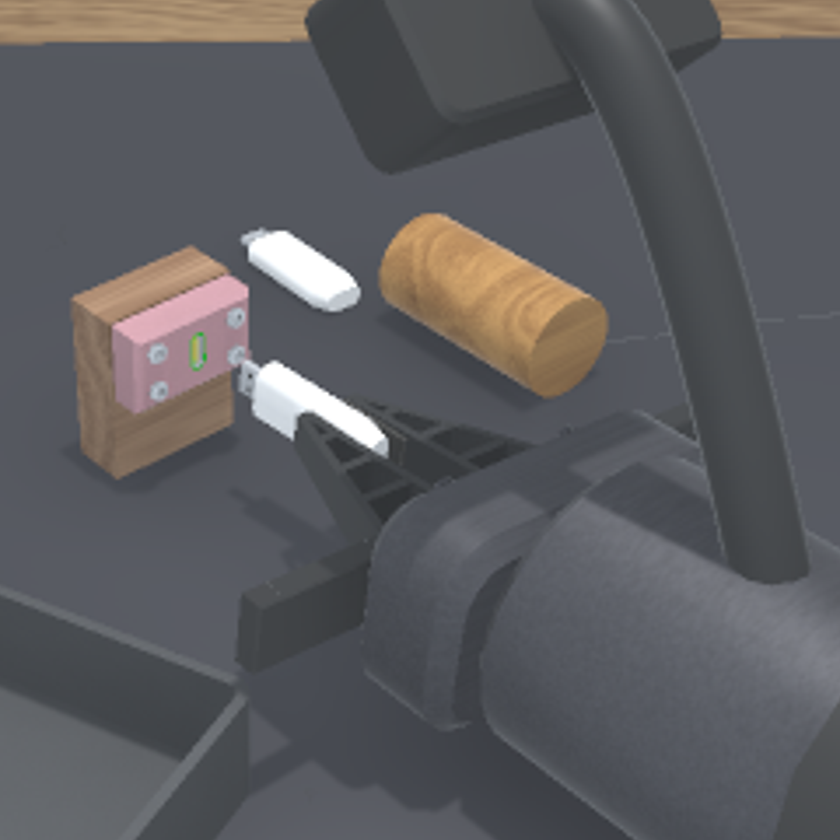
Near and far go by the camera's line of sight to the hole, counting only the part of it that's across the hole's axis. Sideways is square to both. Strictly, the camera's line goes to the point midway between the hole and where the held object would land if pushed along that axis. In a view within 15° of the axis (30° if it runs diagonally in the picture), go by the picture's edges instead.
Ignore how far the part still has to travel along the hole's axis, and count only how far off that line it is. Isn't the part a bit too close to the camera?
No
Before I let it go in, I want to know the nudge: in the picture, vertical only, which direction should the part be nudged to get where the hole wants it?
Down
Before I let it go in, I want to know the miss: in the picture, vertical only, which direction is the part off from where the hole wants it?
Up
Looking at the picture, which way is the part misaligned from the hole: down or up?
Up
